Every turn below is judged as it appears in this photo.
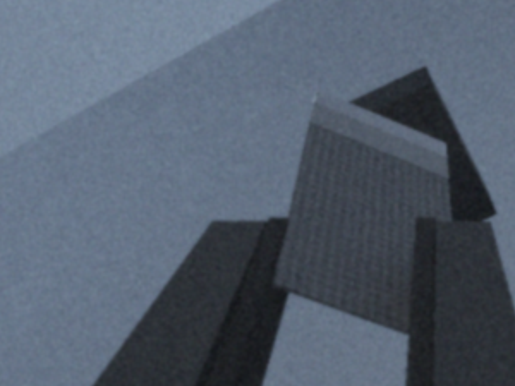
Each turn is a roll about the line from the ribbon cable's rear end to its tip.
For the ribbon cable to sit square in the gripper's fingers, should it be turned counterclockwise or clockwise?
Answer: Counterclockwise
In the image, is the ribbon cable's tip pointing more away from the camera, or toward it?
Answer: Away
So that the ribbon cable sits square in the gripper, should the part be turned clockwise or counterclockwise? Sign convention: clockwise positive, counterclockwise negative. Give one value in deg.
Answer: -27
